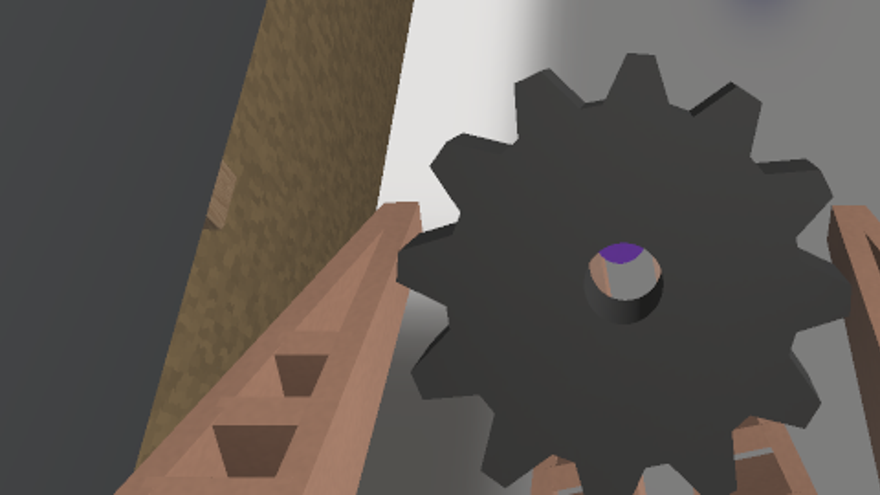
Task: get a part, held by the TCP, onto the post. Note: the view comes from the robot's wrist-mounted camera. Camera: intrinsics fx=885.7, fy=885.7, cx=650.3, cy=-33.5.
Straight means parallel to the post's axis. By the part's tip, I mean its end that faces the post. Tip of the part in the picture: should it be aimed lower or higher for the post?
lower
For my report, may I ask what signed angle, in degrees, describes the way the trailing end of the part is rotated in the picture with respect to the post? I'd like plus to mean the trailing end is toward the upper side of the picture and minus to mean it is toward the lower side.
-3.6°
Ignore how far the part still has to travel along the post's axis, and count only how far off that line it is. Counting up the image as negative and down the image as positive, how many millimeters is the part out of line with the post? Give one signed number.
+3 mm
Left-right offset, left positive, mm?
-1 mm
